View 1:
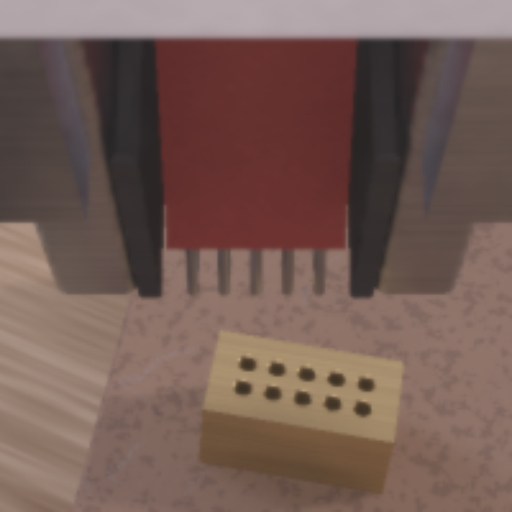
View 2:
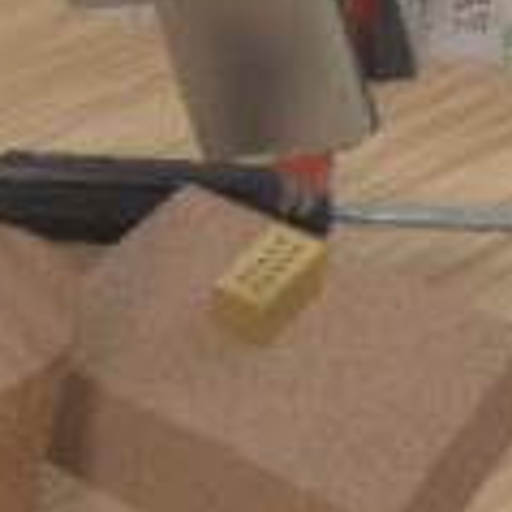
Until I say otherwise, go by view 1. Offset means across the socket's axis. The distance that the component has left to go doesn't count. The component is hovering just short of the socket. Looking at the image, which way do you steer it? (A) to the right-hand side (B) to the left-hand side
A
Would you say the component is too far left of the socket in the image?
Yes
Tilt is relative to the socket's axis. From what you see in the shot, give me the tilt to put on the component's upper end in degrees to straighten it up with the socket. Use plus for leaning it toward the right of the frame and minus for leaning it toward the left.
4°
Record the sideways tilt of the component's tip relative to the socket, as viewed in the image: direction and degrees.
Right, 4°
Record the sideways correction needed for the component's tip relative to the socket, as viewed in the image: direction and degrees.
Left, 4°
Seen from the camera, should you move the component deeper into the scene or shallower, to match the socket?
Shallower
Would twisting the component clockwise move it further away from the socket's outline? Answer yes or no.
No
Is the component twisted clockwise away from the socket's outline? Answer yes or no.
No
